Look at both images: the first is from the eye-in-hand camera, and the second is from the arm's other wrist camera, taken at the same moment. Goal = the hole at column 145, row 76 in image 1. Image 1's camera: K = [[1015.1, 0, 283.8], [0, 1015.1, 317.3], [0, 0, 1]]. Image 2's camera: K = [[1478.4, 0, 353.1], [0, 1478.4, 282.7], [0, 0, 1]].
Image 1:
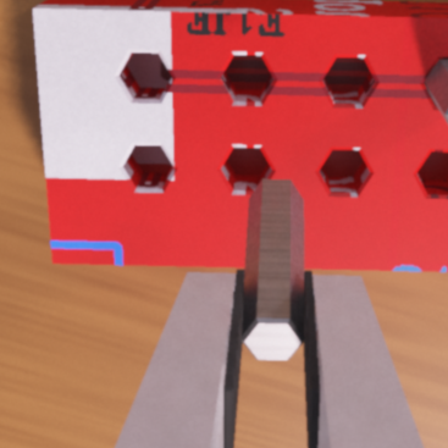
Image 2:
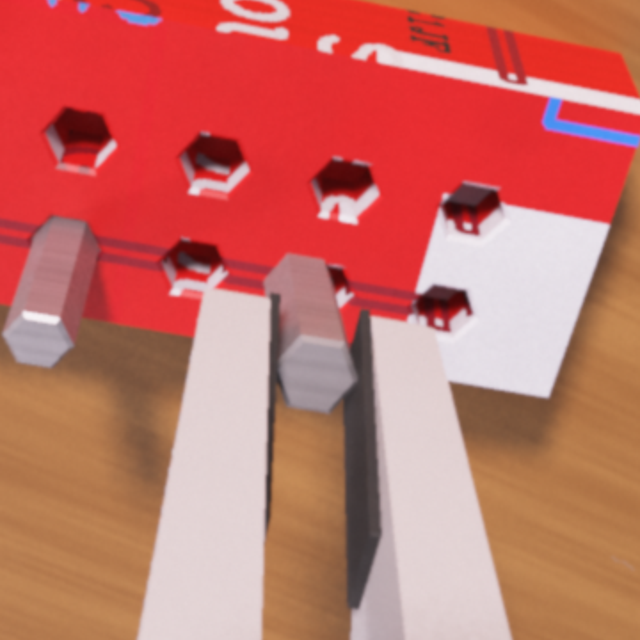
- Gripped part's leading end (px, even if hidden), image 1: [276, 197]
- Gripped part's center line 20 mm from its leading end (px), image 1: [274, 276]
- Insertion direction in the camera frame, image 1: [0.00, -0.42, 0.91]
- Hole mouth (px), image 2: [443, 313]
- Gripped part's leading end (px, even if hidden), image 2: [299, 285]
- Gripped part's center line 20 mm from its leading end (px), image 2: [308, 333]
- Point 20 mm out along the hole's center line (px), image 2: [454, 396]
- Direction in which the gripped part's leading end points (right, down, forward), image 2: [-0.08, -0.26, 0.96]
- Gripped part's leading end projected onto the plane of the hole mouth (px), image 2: [301, 197]
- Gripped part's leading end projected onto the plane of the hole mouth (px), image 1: [277, 159]

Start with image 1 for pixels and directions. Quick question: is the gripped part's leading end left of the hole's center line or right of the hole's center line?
Right

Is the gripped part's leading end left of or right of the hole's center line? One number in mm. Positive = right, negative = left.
+23.0

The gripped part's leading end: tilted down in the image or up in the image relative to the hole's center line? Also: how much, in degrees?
17 deg up

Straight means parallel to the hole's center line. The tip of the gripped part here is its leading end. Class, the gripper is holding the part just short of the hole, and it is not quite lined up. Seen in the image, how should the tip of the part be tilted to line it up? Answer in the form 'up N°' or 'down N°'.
down 17°

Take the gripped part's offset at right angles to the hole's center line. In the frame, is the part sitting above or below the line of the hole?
Below

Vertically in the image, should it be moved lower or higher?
Higher

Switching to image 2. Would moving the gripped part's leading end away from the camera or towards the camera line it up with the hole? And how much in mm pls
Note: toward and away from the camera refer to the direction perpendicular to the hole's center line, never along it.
20.0 mm away

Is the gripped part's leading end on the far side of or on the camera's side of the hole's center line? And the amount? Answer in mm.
20.0 mm to the camera's side
